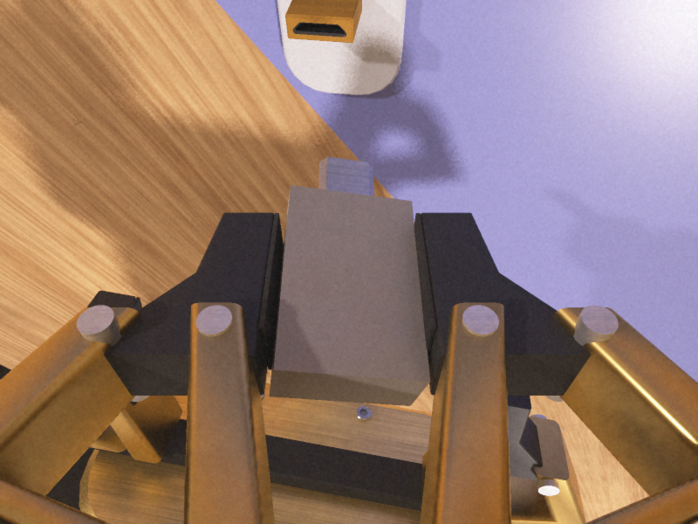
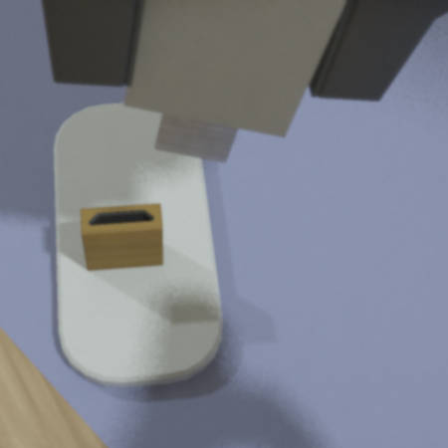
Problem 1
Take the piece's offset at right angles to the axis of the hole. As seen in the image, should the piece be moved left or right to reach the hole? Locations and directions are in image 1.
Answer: Left
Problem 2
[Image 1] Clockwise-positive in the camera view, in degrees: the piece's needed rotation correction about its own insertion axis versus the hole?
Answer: -12°
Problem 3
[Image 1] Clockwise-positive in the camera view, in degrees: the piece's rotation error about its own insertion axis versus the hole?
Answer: 12°
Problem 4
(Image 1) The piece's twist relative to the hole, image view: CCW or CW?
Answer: CW
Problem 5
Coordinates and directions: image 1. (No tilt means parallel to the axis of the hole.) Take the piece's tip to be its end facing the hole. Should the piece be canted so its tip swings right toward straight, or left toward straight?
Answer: Right
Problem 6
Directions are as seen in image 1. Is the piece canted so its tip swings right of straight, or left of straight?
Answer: Left
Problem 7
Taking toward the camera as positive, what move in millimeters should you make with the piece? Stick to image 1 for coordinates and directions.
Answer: 6.1 mm
